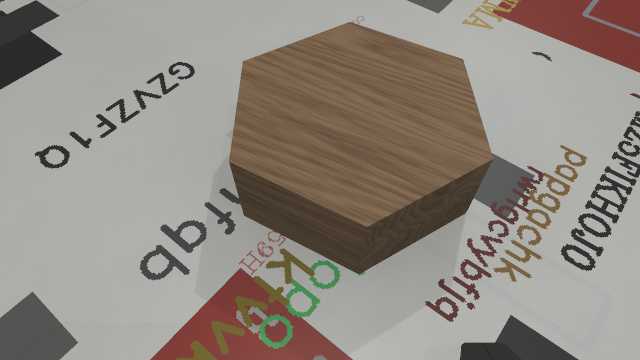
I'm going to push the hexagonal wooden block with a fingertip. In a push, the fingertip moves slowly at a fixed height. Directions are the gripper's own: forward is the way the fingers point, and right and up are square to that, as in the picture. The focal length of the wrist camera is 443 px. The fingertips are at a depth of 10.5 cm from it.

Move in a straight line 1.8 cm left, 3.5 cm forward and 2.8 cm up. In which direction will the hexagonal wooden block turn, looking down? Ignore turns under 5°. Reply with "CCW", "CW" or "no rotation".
no rotation
